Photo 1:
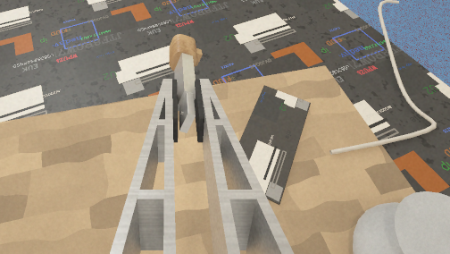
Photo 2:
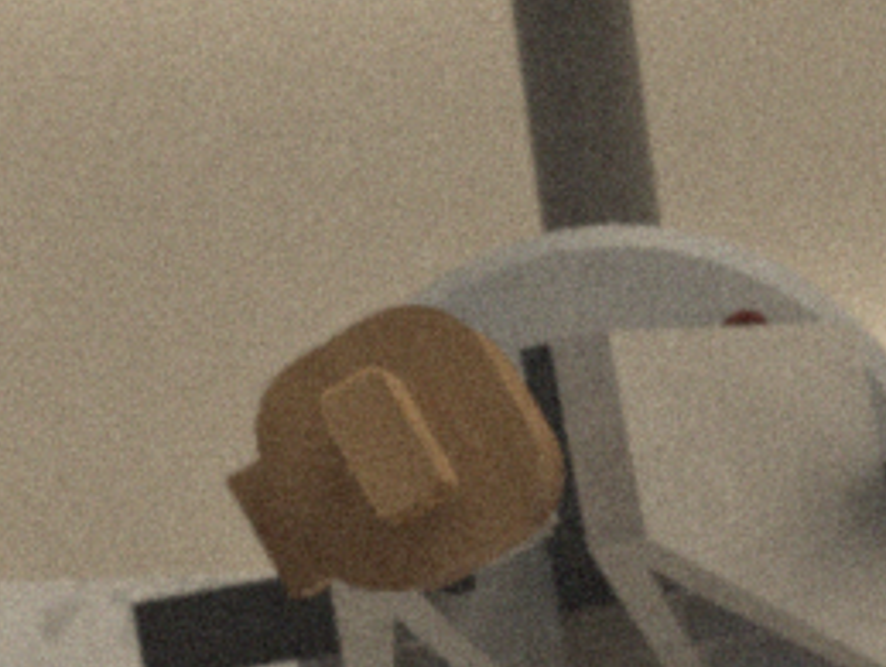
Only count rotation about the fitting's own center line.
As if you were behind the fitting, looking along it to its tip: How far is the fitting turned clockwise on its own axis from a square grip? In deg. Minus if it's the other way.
19
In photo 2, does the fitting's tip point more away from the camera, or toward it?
Toward
